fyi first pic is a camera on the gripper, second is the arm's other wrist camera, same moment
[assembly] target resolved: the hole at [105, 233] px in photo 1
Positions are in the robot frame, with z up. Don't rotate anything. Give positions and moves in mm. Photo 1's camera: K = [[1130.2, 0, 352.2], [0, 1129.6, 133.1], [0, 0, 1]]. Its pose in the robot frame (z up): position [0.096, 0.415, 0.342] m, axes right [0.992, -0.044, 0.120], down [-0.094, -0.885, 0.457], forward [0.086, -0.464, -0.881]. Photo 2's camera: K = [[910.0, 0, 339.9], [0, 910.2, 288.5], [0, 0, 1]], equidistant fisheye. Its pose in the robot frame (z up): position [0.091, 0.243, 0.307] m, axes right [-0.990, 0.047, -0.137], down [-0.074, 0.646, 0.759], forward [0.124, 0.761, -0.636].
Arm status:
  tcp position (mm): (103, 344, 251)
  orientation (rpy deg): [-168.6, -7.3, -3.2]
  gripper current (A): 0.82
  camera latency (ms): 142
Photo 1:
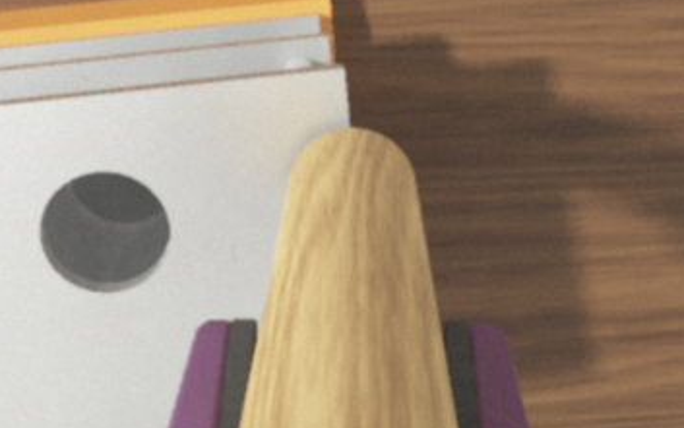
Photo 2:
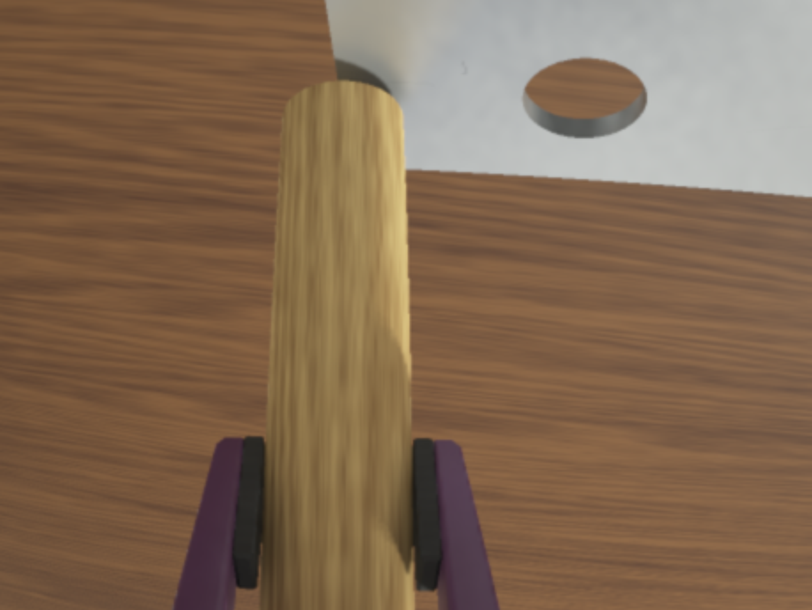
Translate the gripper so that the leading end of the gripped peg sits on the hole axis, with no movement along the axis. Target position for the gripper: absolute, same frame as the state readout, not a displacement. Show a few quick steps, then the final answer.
Now at (103, 344, 251)
Move by (-36, -4, 1)
x: 103 - 36 = 67
y: 344 - 4 = 340
z: 251 + 1 = 252
Answer: (67, 340, 252)
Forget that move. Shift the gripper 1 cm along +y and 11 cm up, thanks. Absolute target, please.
(103, 354, 361)
